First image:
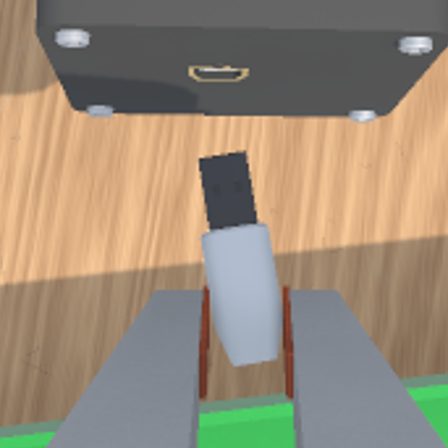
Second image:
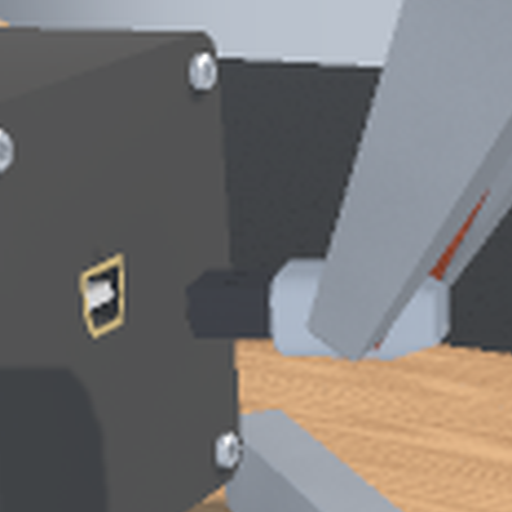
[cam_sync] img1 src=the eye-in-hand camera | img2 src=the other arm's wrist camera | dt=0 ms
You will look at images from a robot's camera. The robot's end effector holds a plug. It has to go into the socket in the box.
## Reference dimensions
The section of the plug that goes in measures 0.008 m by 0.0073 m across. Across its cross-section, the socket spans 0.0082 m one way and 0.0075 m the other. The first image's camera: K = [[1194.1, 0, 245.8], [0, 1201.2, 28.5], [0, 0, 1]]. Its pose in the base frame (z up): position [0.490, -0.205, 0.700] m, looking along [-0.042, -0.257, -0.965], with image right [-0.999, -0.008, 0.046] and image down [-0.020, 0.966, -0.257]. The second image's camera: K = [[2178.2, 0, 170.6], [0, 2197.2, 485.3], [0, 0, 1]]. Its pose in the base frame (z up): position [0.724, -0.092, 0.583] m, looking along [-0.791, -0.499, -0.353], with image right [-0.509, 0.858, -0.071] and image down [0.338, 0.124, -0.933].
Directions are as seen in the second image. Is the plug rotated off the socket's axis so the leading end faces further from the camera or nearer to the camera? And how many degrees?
Nearer, 9°
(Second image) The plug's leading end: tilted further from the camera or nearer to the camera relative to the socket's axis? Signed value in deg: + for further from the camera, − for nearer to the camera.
-9
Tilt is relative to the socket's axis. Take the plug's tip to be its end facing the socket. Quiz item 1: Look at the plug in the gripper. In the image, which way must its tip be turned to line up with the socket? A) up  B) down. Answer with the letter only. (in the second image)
A
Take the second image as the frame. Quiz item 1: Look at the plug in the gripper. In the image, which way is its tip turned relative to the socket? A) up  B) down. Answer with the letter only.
B
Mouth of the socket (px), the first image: (217, 73)
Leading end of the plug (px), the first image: (222, 157)
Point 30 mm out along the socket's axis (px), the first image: (215, 254)
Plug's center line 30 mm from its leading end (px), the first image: (252, 342)
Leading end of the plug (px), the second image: (197, 304)
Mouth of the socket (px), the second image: (103, 297)
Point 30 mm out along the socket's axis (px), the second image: (300, 316)
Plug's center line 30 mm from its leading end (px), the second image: (417, 312)
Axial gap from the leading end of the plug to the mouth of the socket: 14.2 mm
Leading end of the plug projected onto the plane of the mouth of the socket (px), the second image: (107, 295)
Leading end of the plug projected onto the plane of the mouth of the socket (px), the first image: (223, 73)
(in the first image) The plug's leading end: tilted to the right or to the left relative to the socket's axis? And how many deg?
Left, 10°
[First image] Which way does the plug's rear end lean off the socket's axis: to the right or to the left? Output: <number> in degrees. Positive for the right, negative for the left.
10
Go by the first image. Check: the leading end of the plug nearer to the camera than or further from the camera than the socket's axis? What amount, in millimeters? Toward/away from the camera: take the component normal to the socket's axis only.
0.0 mm
